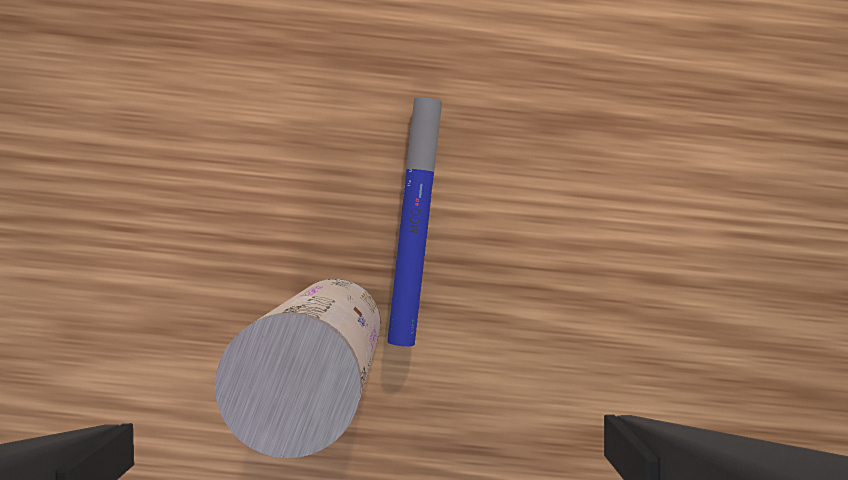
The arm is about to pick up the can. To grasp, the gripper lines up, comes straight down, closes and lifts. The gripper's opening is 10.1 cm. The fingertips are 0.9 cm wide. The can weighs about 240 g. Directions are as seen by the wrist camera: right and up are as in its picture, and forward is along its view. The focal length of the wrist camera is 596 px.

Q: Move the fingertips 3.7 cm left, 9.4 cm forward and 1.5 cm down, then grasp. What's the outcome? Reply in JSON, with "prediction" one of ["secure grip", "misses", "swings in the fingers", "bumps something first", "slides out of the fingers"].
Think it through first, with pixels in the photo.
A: Open fingertips: [157, 397] and [429, 392]
Their height above the table: 13.0 cm
Way in: clear.
The fingers overlap it by 0.4 cm from their tips.
Width at the pads: 5.2 cm
Once gripped, the pads press on it head-on.
Weight: about 240 g
Center of mass: [317, 347], 0.4 cm horizontally from the middle of where it's gripped
The pads can hold that.
Answer: {"prediction": "secure grip"}

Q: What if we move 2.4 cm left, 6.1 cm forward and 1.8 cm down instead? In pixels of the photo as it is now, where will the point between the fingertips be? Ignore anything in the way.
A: [313, 430]
